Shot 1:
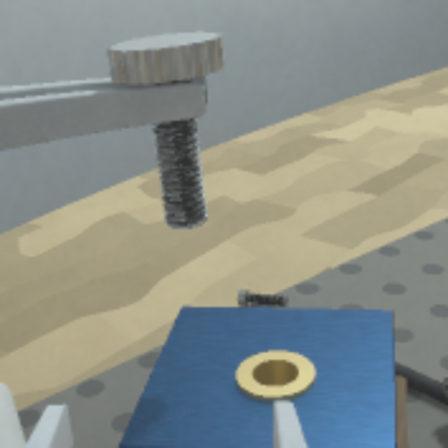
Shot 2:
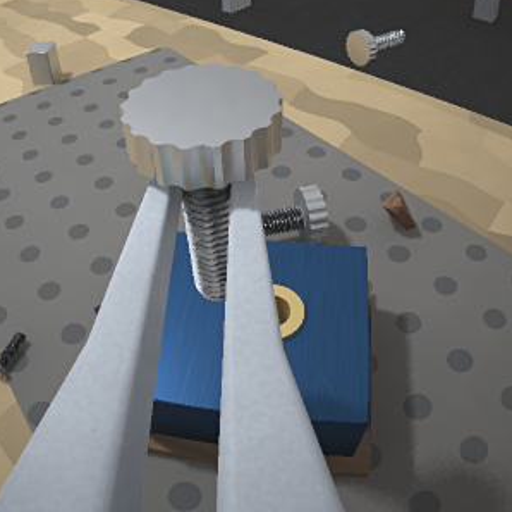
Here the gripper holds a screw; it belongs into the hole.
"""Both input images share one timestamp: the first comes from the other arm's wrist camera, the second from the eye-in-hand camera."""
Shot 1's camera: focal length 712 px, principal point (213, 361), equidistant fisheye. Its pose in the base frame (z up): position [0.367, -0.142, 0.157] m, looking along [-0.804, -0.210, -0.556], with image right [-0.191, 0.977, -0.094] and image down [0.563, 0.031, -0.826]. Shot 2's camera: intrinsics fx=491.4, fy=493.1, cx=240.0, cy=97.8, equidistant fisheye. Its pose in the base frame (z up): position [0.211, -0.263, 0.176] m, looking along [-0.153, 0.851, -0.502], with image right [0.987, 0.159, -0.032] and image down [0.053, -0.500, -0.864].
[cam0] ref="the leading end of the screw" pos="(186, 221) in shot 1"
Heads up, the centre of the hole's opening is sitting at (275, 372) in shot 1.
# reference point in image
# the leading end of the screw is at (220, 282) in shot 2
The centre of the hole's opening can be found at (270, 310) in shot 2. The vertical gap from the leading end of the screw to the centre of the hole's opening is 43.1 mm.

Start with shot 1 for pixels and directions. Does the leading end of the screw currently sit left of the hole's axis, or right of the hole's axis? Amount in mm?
left, 20.9 mm

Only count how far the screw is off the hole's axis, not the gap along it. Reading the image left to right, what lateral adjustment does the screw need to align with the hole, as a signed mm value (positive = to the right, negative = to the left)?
+20.9 mm

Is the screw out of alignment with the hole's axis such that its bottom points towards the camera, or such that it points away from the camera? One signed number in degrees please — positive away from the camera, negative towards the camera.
-1

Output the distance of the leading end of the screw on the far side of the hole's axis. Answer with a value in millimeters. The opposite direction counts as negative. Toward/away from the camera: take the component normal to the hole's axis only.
14.4

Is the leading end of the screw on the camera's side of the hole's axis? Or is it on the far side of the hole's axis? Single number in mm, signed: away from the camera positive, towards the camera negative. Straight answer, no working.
14.4

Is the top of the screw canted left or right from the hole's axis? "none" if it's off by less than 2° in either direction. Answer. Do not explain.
none

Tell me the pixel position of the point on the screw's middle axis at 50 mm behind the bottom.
(164, 42)

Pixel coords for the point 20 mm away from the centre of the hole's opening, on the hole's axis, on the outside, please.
(272, 312)

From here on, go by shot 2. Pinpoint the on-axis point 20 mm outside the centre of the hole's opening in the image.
(270, 273)

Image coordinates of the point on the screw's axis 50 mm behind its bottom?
(201, 102)

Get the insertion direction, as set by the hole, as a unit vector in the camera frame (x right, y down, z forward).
[0.03, 0.86, 0.50]

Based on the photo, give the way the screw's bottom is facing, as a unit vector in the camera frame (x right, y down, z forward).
[0.04, 0.86, 0.50]

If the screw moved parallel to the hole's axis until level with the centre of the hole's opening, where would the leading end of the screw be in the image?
(229, 368)

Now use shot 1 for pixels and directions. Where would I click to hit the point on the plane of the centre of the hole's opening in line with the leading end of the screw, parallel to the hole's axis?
(202, 351)

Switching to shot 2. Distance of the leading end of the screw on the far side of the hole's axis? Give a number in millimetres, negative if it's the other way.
-21.5

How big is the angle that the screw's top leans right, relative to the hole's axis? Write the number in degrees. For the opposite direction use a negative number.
-1
